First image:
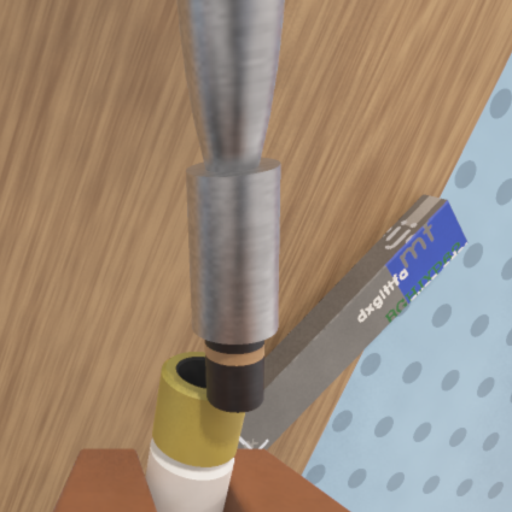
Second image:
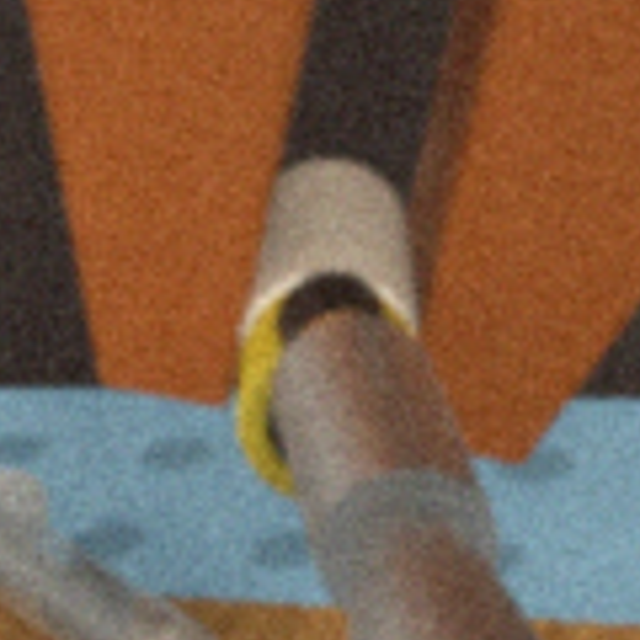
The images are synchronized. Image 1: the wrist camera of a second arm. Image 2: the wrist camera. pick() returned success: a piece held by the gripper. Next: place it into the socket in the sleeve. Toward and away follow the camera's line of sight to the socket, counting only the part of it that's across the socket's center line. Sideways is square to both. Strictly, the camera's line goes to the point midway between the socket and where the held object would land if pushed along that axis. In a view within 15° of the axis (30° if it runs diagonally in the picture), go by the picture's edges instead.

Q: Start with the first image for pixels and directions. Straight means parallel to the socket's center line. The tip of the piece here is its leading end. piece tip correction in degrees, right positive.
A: -10
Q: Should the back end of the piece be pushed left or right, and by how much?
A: Right, 10°
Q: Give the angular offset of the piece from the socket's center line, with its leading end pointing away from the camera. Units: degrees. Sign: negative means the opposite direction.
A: -1
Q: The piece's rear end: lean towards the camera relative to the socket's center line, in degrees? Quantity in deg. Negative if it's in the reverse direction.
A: -1
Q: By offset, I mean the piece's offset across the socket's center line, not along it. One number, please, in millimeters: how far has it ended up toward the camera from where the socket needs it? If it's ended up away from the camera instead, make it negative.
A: +4.3 mm
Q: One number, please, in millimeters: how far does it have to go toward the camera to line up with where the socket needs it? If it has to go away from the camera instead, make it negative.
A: -4.3 mm
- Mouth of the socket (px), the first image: (206, 372)
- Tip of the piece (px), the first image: (234, 398)
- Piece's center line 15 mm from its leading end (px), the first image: (232, 235)
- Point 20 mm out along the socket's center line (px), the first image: (245, 164)
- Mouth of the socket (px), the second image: (330, 423)
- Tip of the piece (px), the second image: (329, 317)
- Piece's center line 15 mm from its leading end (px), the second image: (383, 480)
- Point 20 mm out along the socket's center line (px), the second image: (332, 607)
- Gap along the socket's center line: 0.6 mm
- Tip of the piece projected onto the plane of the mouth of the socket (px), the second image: (329, 313)
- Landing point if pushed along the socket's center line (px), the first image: (233, 404)
